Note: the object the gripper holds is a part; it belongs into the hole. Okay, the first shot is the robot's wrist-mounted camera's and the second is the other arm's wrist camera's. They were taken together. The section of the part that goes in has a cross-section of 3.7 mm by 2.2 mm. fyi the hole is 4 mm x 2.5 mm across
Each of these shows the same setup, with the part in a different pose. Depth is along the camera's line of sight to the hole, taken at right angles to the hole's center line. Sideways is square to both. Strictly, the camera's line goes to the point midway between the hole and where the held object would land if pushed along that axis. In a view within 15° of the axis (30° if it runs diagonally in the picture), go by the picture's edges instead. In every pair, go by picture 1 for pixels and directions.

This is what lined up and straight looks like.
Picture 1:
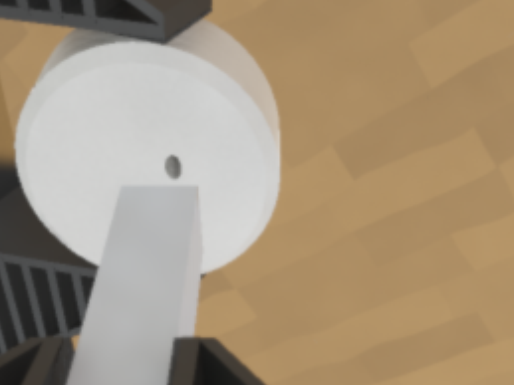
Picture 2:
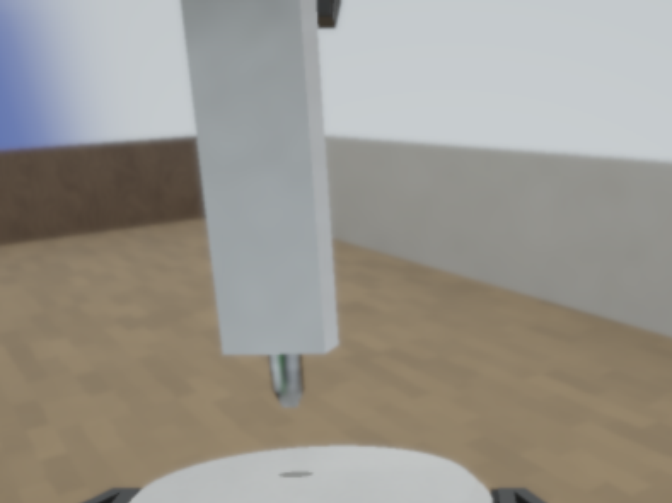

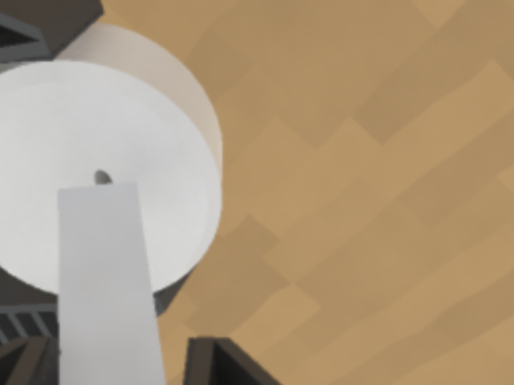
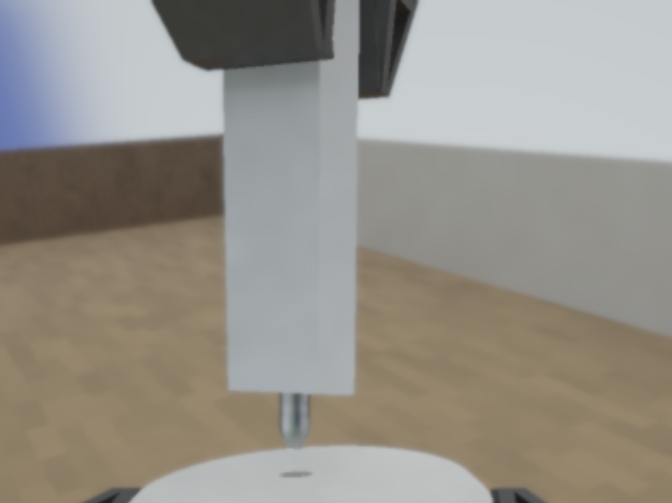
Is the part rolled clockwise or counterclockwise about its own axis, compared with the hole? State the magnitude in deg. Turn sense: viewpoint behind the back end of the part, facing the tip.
14.7° clockwise

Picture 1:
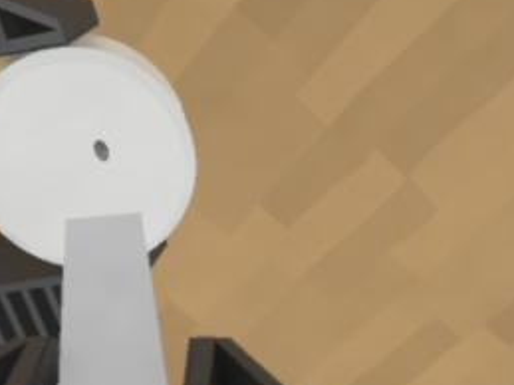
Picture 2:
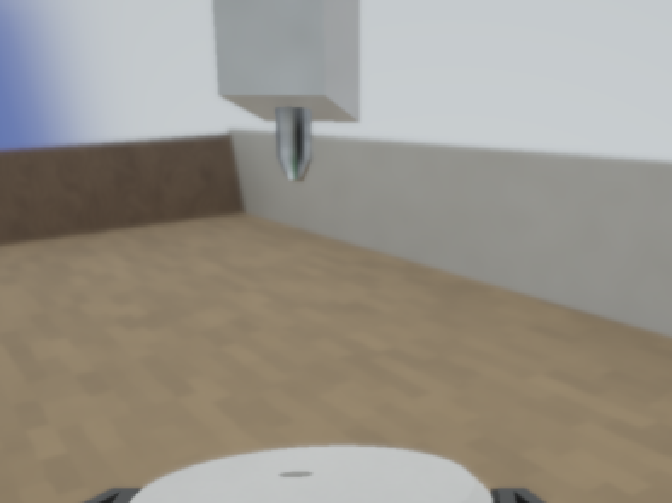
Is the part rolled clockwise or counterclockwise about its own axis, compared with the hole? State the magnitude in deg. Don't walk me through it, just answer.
11.8° clockwise

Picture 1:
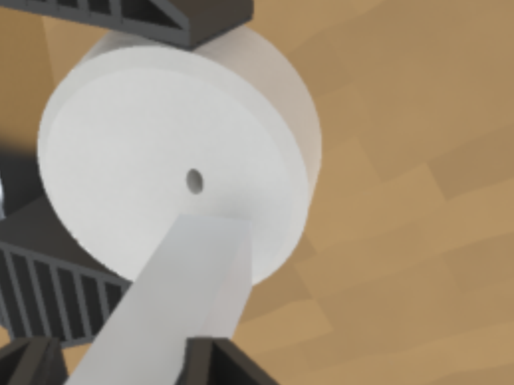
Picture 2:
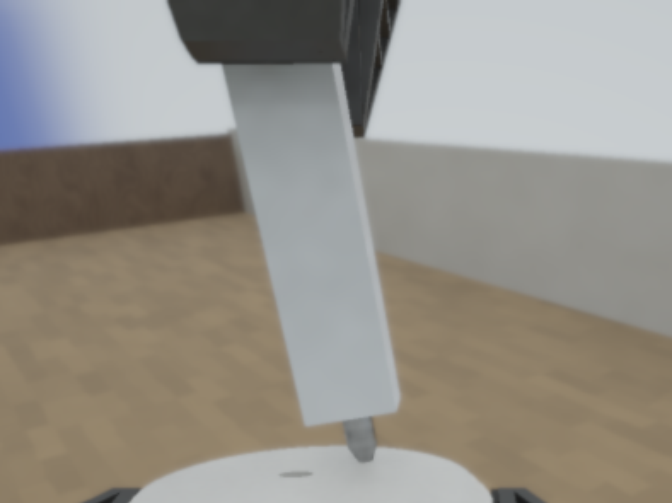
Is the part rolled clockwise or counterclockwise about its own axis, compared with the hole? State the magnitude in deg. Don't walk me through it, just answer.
0.0°
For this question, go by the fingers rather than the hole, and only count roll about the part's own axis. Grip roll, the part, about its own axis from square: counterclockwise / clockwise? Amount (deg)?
1.5° clockwise
